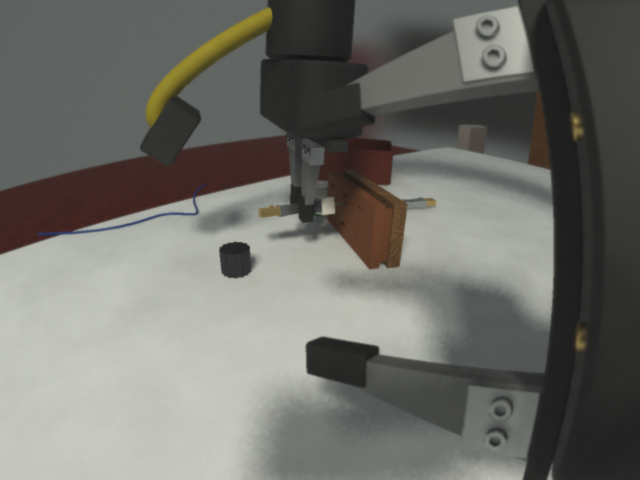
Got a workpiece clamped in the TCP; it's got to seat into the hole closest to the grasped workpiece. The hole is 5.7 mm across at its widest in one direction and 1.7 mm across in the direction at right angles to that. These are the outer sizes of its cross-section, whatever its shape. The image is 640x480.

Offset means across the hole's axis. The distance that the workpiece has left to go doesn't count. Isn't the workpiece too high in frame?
No

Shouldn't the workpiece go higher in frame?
Yes

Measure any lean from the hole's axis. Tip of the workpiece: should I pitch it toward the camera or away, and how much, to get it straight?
Toward, 6°

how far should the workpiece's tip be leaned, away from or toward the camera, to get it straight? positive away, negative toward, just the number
-6°

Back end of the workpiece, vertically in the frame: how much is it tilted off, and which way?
2°, down

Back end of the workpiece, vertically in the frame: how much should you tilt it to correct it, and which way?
2°, up

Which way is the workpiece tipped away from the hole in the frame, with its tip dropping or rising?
rising
